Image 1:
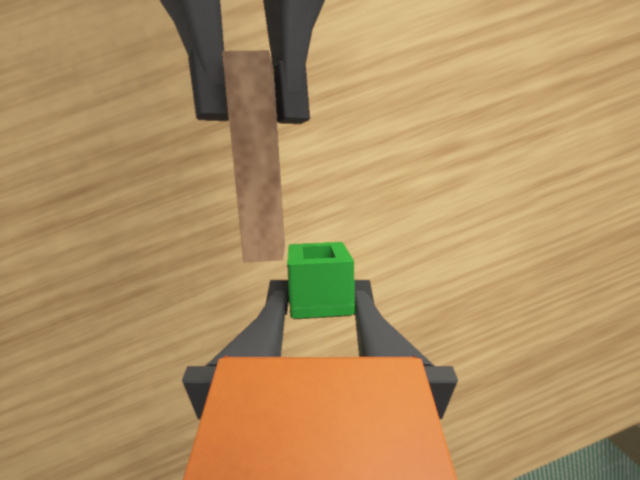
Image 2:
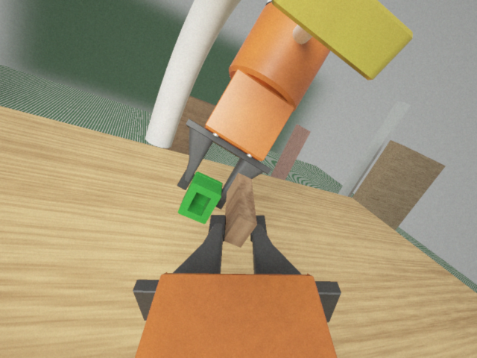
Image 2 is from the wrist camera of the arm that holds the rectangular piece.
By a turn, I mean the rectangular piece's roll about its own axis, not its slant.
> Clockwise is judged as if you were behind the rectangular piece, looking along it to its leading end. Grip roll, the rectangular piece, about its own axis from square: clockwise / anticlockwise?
Clockwise
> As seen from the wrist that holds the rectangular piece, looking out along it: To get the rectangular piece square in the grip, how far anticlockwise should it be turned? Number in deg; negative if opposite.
+27
